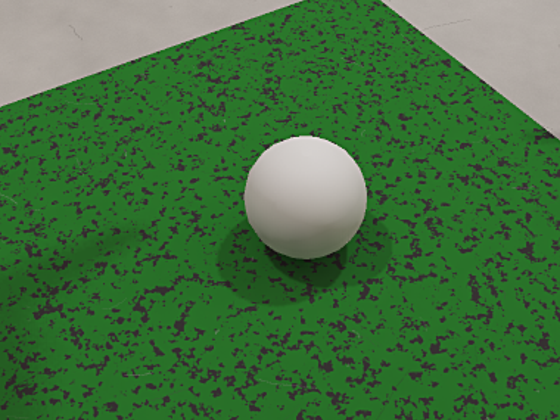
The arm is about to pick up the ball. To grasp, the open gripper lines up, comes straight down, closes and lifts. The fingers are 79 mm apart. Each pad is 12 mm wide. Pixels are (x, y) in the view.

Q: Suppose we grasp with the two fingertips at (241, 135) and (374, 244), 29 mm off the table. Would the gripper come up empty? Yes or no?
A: No
